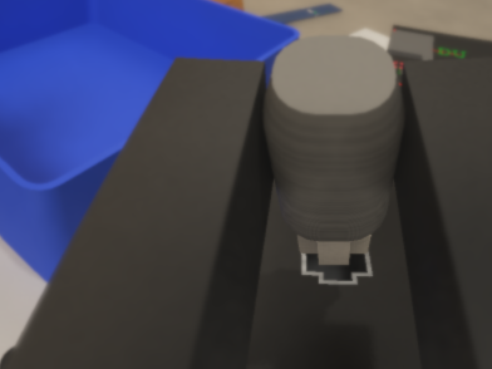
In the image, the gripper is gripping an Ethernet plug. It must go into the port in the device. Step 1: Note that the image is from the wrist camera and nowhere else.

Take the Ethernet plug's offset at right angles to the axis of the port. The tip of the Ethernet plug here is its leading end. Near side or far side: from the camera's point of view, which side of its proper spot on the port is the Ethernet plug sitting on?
Near side
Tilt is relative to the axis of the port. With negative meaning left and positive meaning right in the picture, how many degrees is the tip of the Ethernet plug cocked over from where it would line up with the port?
4°
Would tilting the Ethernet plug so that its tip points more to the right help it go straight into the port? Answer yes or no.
no
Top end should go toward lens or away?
away
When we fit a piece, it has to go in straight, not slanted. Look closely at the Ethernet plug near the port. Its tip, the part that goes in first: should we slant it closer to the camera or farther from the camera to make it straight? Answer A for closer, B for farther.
A
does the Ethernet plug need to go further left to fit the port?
no
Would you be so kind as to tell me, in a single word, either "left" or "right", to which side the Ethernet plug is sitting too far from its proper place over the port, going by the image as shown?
left
